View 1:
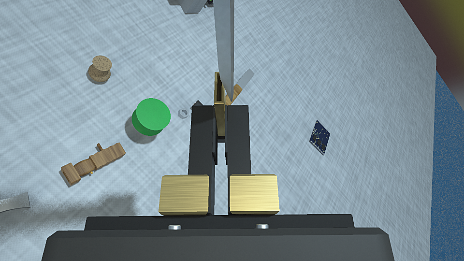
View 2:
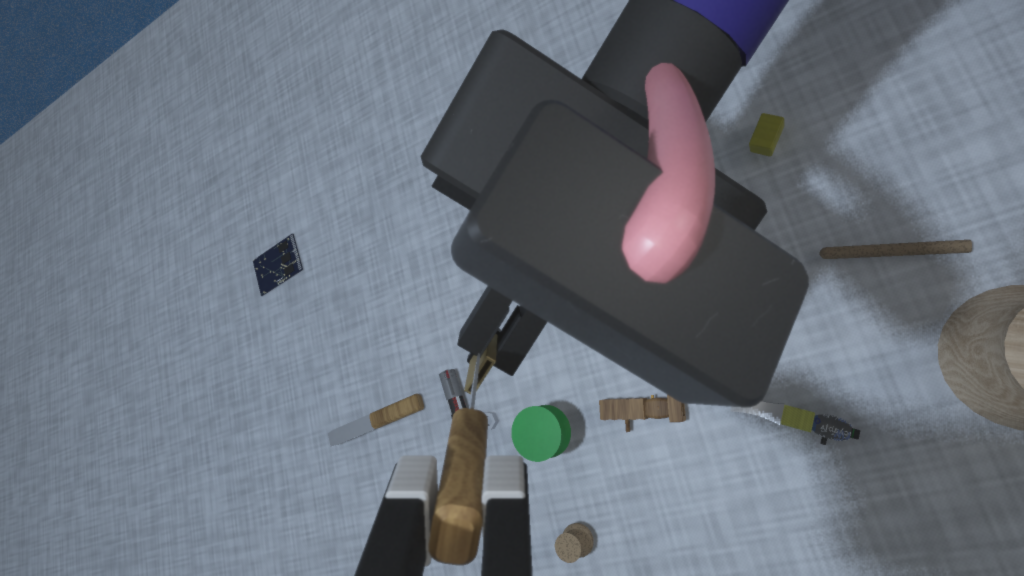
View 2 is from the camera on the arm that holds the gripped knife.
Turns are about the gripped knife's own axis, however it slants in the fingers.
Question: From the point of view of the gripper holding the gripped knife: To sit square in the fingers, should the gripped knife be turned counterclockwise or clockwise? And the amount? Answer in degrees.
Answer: 10° counterclockwise
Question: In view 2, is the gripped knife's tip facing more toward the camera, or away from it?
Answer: Away
